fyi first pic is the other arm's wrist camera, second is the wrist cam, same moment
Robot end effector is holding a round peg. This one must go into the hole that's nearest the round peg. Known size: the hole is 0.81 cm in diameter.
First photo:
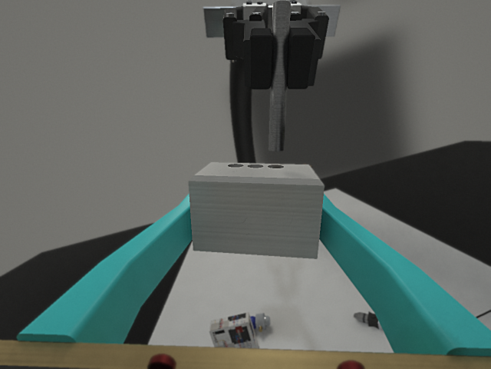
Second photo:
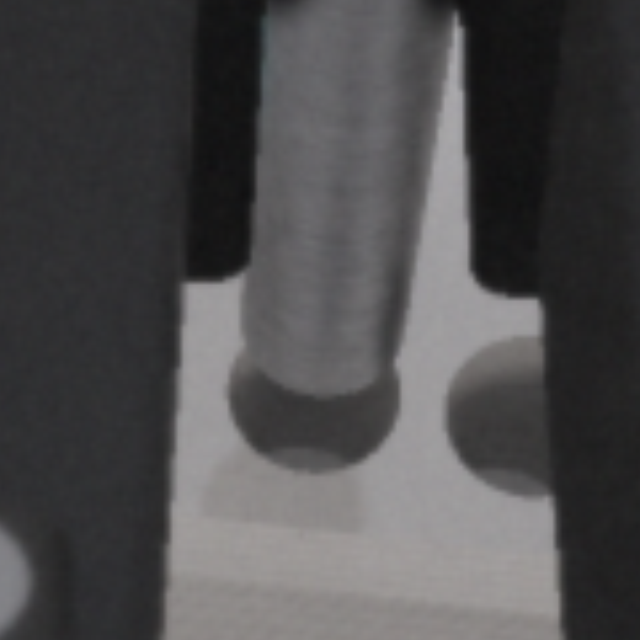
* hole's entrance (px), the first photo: (275, 166)
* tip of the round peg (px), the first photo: (276, 150)
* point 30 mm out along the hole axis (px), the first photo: (278, 103)
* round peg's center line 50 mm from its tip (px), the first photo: (280, 33)
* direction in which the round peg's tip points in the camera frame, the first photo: [0.00, 0.96, 0.28]
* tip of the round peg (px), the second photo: (323, 318)
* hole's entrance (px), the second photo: (314, 392)
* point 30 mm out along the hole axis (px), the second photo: (348, 90)
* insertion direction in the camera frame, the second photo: [-0.05, 0.51, 0.86]
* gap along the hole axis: 8.2 mm
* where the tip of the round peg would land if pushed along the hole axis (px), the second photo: (314, 392)
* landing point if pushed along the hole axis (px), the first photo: (275, 166)
